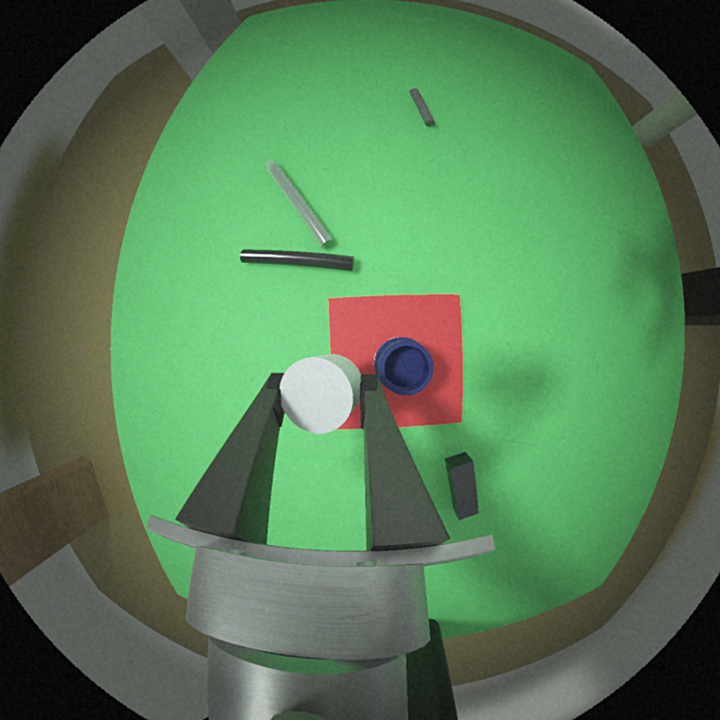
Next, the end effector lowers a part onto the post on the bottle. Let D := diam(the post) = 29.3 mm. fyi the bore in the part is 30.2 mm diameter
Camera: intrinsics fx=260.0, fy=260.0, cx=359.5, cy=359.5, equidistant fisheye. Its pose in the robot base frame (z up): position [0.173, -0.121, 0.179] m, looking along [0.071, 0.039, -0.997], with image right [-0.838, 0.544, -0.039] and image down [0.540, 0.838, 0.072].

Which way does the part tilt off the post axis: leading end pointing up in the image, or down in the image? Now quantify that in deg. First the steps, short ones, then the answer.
Leading end at (332, 385)
20 mm back along its center line: (320, 393)
If it were straight, that would be at (325, 393)
The difference has a component of 0.0 px up in the image
At about 2.18 px/mm, that's 0.0 / 2.18 = 0.0 mm
Its tail end leans asin(0.0 / 20) = 0° that way
=> 0°
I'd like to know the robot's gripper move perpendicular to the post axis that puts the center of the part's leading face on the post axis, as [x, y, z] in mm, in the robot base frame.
[-37.7, 13.8, 0.0]
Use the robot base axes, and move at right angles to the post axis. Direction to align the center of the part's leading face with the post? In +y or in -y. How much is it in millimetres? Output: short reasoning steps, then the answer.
Move right ≈ 39.2 mm, along [-0.84, 0.54, 0.00]
Move down in the image ≈ -9.0 mm, along [0.54, 0.84, 0.00]
y: 39.2 × 0.54 + -9.0 × 0.84 = 13.6 mm
=> +y, 13.6 mm
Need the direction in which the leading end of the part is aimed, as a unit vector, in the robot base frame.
[-0.11, 0.07, -0.99]
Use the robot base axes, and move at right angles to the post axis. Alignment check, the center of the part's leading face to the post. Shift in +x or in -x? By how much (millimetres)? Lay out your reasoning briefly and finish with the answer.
Move right ≈ 39.2 mm, along [-0.84, 0.54, 0.00]
Move down in the image ≈ -9.0 mm, along [0.54, 0.84, 0.00]
x: 39.2 × -0.84 + -9.0 × 0.54 = -37.8 mm
=> -x, 37.8 mm
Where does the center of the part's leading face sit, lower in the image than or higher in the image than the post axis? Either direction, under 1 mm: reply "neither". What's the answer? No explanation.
lower
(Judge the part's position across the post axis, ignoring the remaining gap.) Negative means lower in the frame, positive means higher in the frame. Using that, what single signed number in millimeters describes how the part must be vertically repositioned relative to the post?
+9.0 mm
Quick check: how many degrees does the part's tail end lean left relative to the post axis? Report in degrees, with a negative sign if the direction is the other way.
7
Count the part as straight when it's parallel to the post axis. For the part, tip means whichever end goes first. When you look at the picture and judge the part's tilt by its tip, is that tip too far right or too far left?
The tip is too far right.
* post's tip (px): (406, 368)
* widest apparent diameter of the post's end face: 53 px
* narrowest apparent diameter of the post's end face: 52 px
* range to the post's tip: 13.7 cm
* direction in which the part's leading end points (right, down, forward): [0.17, -0.07, 0.98]
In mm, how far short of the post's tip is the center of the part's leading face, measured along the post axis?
Hard to tell from nearly end-on: probably 0 to 12 mm. A look from the side would help.
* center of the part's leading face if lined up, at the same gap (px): (407, 369)
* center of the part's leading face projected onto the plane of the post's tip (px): (332, 385)
